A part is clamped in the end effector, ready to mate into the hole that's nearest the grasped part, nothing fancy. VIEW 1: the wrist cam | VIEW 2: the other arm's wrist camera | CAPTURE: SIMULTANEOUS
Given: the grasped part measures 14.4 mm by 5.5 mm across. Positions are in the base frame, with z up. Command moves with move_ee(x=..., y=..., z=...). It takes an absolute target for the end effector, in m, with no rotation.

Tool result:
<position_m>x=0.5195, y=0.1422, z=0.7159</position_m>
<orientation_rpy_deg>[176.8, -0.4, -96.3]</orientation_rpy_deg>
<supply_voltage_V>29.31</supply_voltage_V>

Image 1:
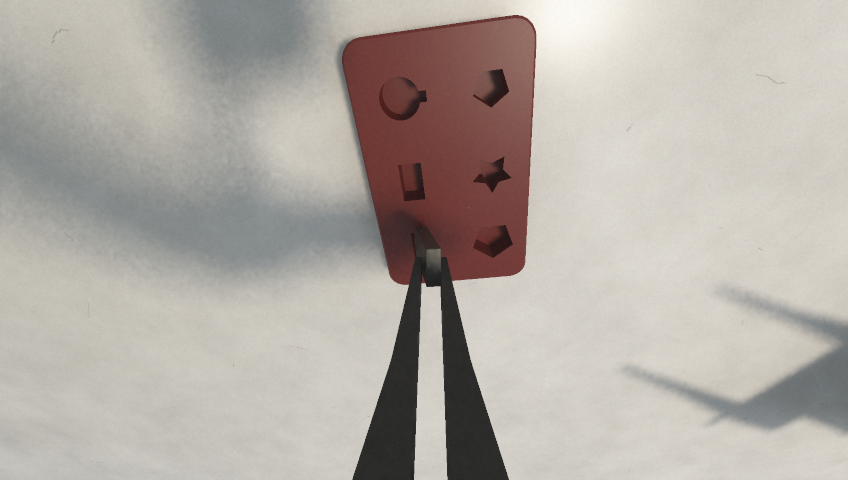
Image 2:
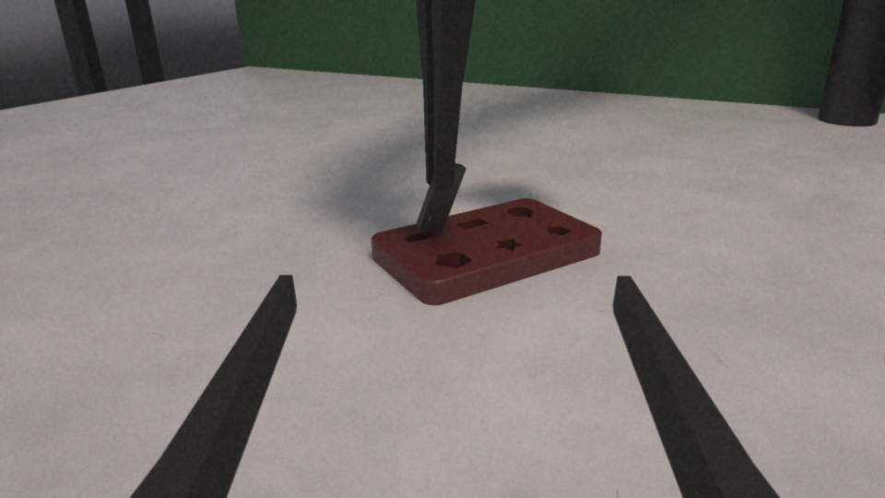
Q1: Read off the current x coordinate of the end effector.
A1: 0.5195

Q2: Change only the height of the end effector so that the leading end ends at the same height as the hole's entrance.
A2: move_ee(x=0.5195, y=0.1422, z=0.7122)
